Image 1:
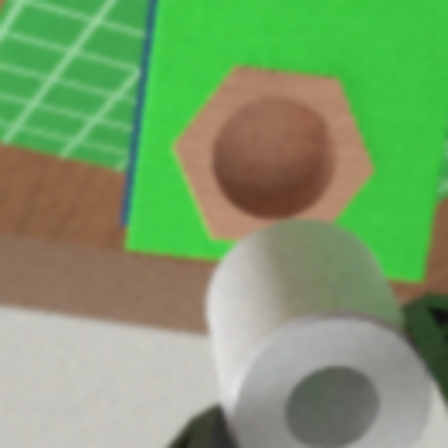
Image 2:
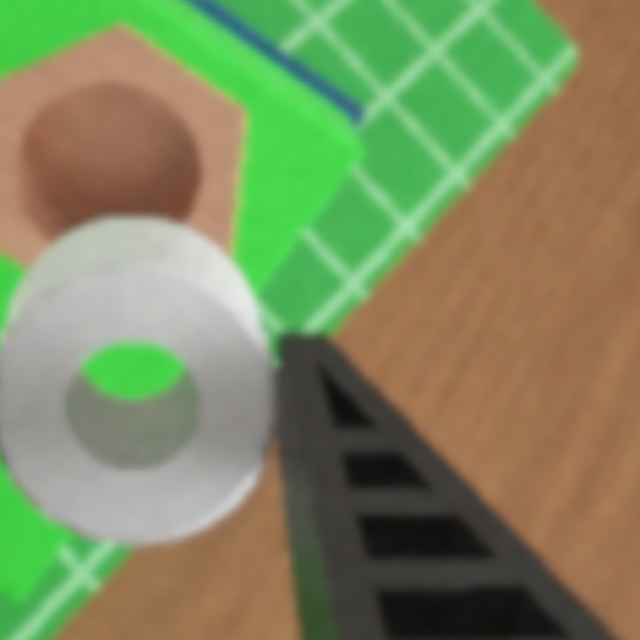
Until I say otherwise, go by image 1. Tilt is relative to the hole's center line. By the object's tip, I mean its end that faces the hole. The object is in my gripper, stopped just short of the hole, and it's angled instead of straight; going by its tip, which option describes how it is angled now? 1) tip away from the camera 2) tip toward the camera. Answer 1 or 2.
2
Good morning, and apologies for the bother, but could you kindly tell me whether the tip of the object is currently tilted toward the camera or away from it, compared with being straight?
Toward
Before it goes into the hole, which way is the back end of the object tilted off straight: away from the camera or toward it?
The back end is tilted 8° away from the camera.
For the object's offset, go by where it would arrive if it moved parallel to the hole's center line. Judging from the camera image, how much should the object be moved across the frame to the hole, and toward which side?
4.1 mm toward the right
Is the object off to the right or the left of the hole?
It's off to the left.
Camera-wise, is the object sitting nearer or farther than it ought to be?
farther
